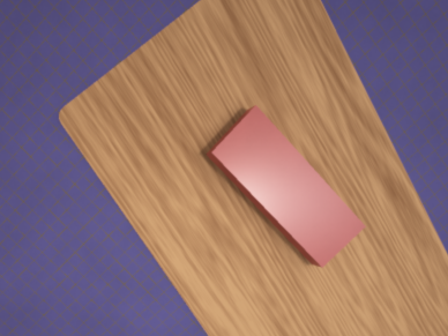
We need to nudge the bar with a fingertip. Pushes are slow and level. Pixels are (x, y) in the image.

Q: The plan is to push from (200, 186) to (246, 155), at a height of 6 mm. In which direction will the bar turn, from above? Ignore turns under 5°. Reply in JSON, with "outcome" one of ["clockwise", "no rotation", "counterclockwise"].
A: {"outcome": "clockwise"}
